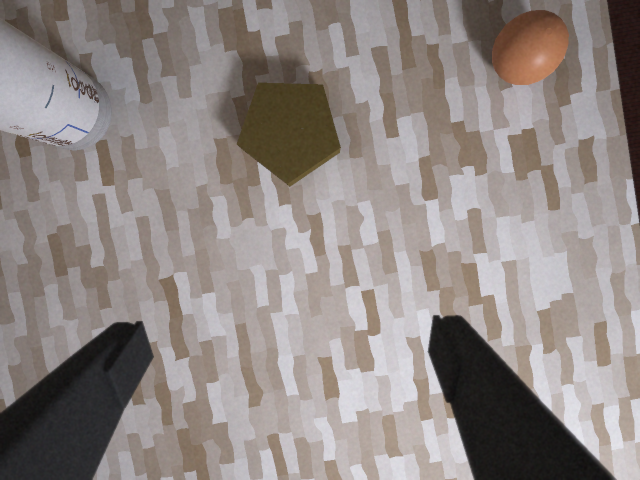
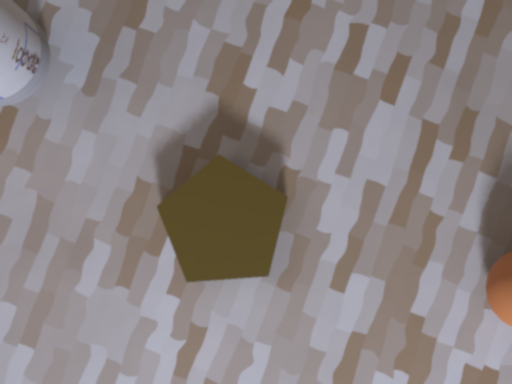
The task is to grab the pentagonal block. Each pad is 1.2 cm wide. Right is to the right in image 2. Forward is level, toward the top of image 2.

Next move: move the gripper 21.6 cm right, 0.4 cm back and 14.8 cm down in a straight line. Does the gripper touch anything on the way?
No
